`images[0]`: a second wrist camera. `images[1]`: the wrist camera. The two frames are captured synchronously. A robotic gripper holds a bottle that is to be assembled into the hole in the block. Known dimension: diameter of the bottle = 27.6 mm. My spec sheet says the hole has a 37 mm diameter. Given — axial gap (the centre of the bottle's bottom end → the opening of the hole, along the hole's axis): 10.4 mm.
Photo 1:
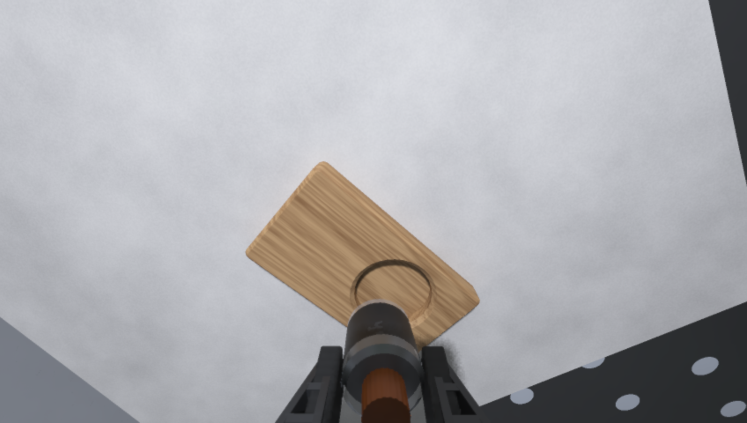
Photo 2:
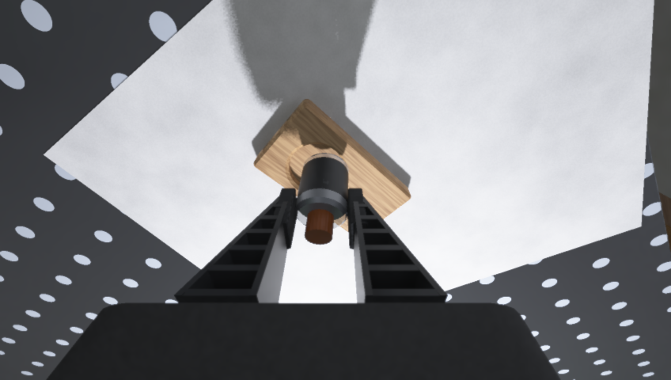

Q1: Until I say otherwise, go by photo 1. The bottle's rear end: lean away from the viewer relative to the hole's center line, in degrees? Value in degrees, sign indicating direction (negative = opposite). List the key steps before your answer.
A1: Leading end at [378, 326]
30 mm back along its center line: [382, 372]
If it were straight, that would be at [378, 388]
The difference has a component of 14.4 px toward the viewer
At about 2.11 px/mm, that's 14.4 / 2.11 = 6.8 mm
Its rear end leans asin(6.8 / 30) = 13° that way, so its leading end points away from the viewer
So: -13

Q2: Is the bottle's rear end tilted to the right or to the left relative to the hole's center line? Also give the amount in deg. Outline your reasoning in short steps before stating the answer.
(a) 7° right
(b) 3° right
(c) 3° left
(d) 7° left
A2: Leading end at [378, 326]
30 mm back along its center line: [382, 372]
If it were straight, that would be at [378, 388]
The difference has a component of 4.7 px to the right
At about 2.89 px/mm, that's 4.7 / 2.89 = 1.6 mm
Its rear end leans asin(1.6 / 30) = 3° that way, so its leading end points to the left
So: b

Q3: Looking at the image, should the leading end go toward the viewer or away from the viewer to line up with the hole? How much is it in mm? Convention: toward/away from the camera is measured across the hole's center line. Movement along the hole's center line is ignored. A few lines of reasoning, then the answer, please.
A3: Photo 1: leading end at [378, 326], hole at [393, 297]
Photo 2: leading end at [326, 168], hole at [316, 170]
Let g be the gap along the axis, d the offset away from photo 1's camera, and s the offset to the right in photo 1
s ≈ -7.1 mm
In photo 1 it looks 12.0 mm out along the axis: 0.61 g + 0.8 d + 0.03 s = 12.0
In photo 2 it looks -2.3 mm out along the axis: 0.5 g - 0.85 d + 0.15 s = -2.3
Solving: g = 10.2 mm, d = 7.5 mm
So: Toward, 7.5 mm
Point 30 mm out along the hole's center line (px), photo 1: [396, 348]
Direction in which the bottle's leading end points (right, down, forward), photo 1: [-0.03, -0.13, 0.99]
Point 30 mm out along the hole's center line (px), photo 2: [313, 197]
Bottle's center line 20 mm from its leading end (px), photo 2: [323, 192]
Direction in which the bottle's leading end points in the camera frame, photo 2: [0.05, -0.73, 0.68]
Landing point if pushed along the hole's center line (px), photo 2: [326, 160]
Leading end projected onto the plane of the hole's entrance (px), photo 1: [378, 310]
